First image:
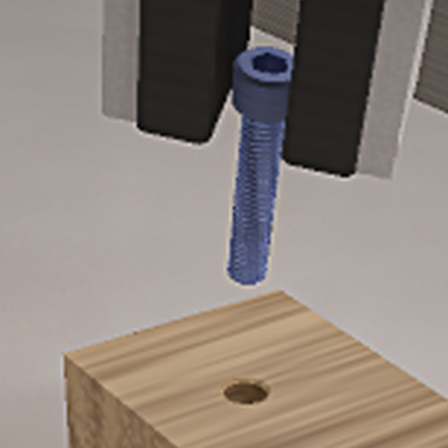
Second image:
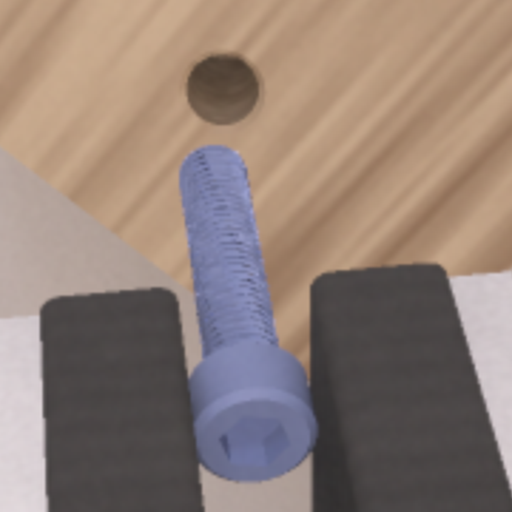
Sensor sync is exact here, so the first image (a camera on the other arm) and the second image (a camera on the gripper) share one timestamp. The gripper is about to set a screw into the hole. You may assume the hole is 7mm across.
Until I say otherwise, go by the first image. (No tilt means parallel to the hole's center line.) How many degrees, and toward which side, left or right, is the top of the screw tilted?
4 degrees, right

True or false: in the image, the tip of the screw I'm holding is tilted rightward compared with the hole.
False

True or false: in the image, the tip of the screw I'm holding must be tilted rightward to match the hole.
True

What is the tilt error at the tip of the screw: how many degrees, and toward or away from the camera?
13° away from the camera
